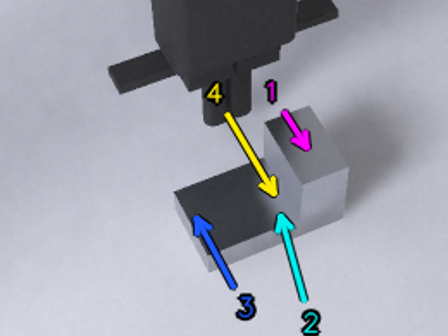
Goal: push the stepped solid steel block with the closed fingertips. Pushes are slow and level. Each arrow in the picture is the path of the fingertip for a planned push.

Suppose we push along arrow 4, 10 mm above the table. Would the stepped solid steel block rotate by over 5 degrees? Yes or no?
No
